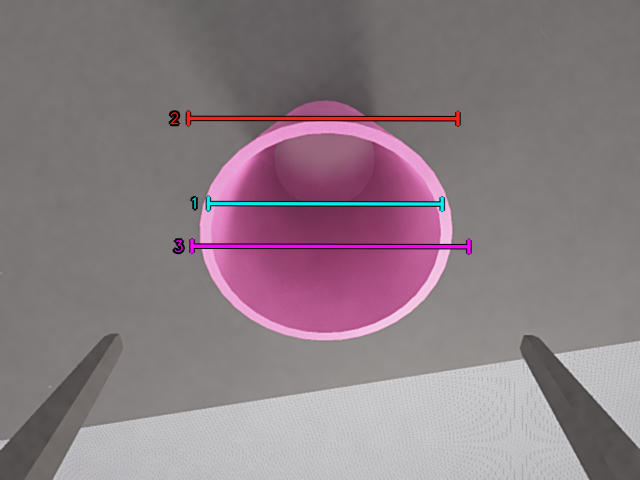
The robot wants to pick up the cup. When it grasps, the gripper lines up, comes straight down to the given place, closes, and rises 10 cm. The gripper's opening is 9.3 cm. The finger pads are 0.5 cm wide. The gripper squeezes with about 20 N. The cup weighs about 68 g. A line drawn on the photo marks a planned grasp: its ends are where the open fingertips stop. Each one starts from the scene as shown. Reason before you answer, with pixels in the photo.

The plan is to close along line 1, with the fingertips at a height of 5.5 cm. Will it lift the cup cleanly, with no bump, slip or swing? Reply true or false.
Open fingertips: [208, 203] and [442, 204]
Way in: clear.
The fingers overlap it by 3.3 cm from their tips.
Width at the pads: 8.1 cm
Once gripped, the pads press on it head-on.
Weight: about 68 g
Center of mass: [324, 190], 0.3 cm horizontally from the middle of where it's gripped
The pads can hold that.
Answer: true

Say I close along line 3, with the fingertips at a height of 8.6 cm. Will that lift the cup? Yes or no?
Open fingertips: [192, 246] and [468, 246]
Way in: clear.
The fingers overlap it by 0.2 cm from their tips.
Width at the pads: 8.1 cm
Once gripped, the pads press on it about 5° from head-on.
Weight: about 68 g
Center of mass: [324, 190], 1.7 cm horizontally from the middle of where it's gripped
The pads can hold that.
Answer: Yes
